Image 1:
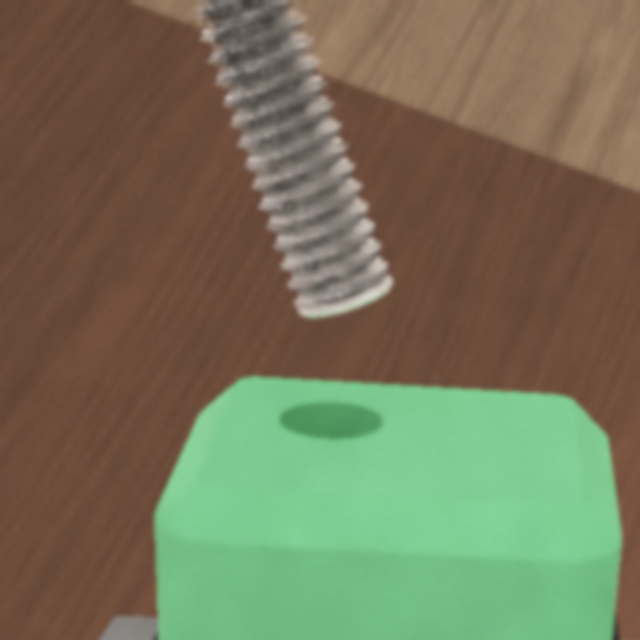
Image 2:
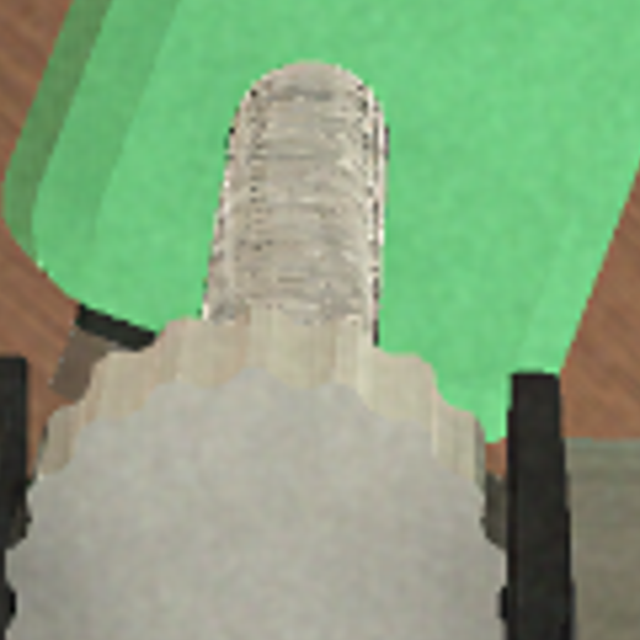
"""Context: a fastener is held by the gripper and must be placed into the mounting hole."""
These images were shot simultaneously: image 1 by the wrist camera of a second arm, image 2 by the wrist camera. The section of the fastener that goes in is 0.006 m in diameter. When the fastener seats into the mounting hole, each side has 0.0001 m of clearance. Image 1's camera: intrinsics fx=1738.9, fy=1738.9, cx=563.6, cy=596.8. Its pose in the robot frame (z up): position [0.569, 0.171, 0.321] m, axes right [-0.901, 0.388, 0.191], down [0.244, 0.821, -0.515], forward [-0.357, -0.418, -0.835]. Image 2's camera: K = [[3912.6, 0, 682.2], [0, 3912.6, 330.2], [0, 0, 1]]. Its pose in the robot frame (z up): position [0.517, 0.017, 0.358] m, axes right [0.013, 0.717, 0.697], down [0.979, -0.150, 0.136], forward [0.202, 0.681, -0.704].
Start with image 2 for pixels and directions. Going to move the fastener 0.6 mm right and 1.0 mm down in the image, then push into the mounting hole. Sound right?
Not yet. Swing the fastener's back end 9 degrees right and 18 degrees up in the image, pivoting on its leading end. Then make that move, and push it straight in.
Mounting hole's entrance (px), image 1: x=331, y=420
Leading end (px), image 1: x=346, y=299
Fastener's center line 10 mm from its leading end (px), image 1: x=289, y=133
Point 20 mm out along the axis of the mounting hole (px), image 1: x=336, y=78
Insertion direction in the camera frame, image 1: [-0.07, 0.89, 0.44]
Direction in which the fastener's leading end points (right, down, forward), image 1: [0.27, 0.87, 0.41]
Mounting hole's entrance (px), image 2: x=305, y=153
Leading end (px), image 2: x=310, y=132
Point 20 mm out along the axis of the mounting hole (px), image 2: x=374, y=168
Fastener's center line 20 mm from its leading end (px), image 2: x=288, y=330
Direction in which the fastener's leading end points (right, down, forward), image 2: [-0.05, -0.38, 0.93]
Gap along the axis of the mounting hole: 7.2 mm
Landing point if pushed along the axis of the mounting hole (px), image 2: x=288, y=128
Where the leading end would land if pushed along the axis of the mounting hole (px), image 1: x=344, y=415
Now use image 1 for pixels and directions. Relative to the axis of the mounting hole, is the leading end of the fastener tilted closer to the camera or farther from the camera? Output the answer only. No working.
Closer
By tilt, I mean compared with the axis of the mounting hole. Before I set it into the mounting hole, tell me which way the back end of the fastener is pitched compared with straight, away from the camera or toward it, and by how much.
Away from the camera by 3°
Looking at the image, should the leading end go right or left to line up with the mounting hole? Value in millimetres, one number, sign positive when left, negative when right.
0.8
